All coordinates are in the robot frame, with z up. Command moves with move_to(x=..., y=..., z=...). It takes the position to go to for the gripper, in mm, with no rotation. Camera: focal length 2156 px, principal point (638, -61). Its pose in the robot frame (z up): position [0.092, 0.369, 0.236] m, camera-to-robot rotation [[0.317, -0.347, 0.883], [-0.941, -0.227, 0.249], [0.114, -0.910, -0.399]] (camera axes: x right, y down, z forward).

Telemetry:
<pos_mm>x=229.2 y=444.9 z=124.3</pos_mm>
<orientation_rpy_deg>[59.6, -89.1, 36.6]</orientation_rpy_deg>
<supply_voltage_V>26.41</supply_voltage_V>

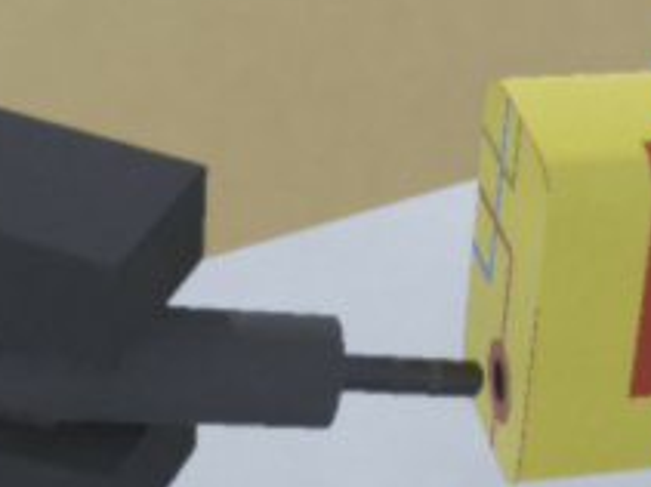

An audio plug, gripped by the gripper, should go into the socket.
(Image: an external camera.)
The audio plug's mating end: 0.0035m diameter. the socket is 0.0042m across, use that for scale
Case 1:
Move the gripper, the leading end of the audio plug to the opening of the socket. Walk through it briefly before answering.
Now at x=229.2 y=444.9 z=124.3
Move by x=1.0 y=-1.5 z=-0.3
x: 229.2 + 1.0 = 230.2
y: 444.9 - 1.5 = 443.4
z: 124.3 - 0.3 = 124.0
Answer: move_to(x=230.2, y=443.4, z=124.0)
